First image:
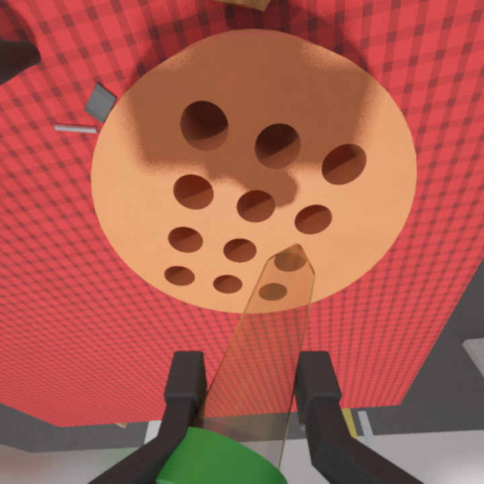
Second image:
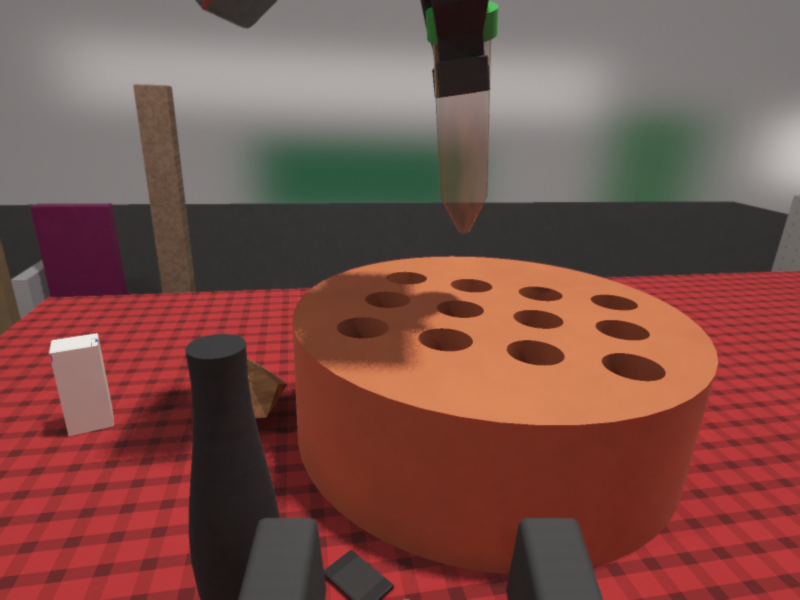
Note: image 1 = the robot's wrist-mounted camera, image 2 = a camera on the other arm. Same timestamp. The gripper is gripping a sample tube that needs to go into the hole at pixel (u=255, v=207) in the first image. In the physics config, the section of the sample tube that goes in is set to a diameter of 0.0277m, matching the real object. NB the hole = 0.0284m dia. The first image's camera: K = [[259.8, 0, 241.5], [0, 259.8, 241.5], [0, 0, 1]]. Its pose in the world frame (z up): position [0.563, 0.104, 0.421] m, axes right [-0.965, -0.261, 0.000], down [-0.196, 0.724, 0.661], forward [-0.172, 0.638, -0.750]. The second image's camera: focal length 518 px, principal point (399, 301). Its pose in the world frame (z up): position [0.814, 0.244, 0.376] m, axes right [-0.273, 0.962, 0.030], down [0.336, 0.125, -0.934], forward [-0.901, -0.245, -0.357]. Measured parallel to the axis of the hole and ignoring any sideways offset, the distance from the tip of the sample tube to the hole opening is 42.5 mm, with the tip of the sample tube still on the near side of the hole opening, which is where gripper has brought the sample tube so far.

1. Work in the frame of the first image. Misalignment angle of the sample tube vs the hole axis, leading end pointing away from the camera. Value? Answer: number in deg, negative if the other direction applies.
+11
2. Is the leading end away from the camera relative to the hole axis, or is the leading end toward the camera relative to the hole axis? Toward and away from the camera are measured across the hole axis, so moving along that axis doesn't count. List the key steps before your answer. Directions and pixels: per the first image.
The first image: leading end at (297, 248), hole at (255, 207)
The second image: leading end at (464, 230), hole at (460, 308)
Let g be the gap along the axis, d the offset away from the first image's camera, and s the offset to the right in the first image
s ≈ 22.7 mm
In the first image it looks 26.8 mm out along the axis: 0.56 g + 0.83 d - 0.09 s = 26.8
In the second image it looks 48.2 mm out along the axis: 0.93 g + 0.12 d + 0.34 s = 48.2
Solving: g = 42.8 mm, d = 5.9 mm
Answer: Away
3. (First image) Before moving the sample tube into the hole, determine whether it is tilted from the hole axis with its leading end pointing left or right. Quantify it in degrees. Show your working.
Leading end at (297, 248)
50 mm back along its center line: (278, 308)
If it were straight, that would be at (314, 321)
The difference has a component of 33.8 px left
At about 2.19 px/mm, that's 33.8 / 2.19 = 15.4 mm
Its rear end leans asin(15.4 / 50) = 18° that way, so its leading end points right
Answer: Right, 18 deg
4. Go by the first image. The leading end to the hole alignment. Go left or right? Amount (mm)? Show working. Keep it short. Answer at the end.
Leading end at (297, 248), hole at (255, 207)
Gap along the axis ≈ 42.5 mm
Pushed straight in, it lands at (287, 208)
Its miss has a component of 31.3 px right
Scale that way ≈ 1.38 px/mm
Offset = 31.3 / 1.38 = 22.7 mm
Answer: Left, 22.7 mm
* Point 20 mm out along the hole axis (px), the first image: (257, 223)
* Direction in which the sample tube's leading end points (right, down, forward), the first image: [0.34, -0.53, 0.78]
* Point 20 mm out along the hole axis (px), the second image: (462, 277)
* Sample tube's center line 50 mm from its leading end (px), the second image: (463, 153)
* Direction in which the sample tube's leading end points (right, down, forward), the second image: [0.09, 0.76, 0.65]
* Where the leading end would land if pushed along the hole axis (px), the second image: (459, 295)
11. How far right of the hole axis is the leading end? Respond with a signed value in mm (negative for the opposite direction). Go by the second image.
-1.3
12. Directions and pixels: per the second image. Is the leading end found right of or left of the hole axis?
Left
